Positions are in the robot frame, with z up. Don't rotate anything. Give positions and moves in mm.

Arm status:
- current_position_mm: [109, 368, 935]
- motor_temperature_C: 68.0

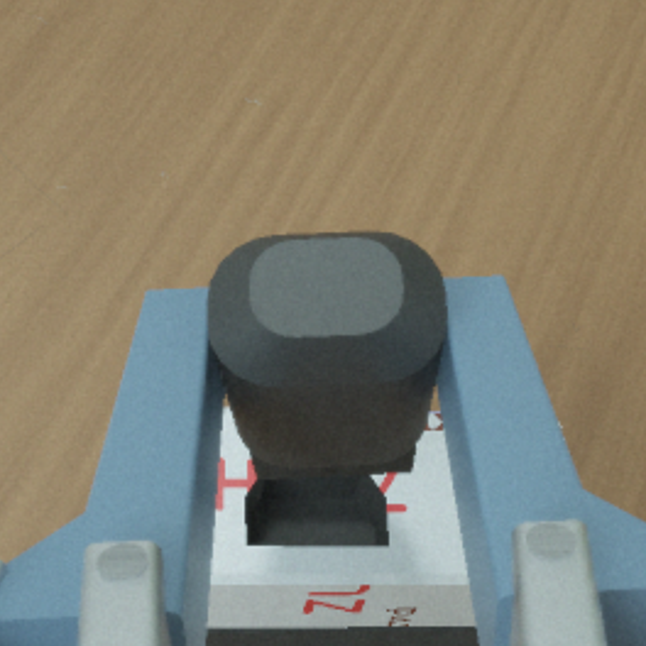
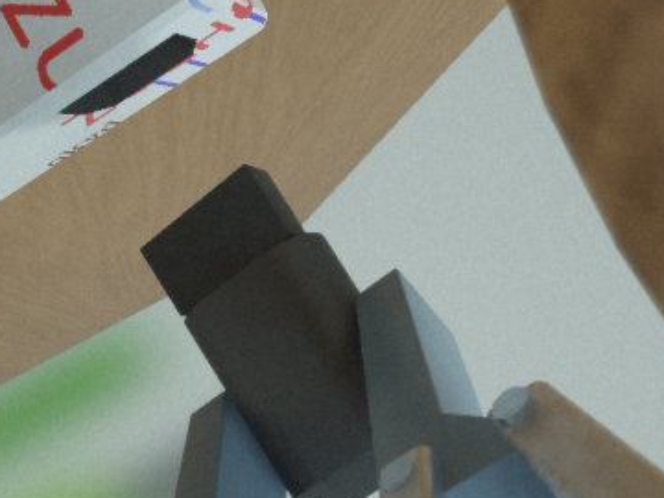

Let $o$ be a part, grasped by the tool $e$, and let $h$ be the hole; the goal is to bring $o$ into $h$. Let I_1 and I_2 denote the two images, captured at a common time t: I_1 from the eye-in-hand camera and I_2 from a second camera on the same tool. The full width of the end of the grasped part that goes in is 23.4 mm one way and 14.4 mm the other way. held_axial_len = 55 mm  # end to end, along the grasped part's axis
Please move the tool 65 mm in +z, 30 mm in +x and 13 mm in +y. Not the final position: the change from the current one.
[30, 13, 65]
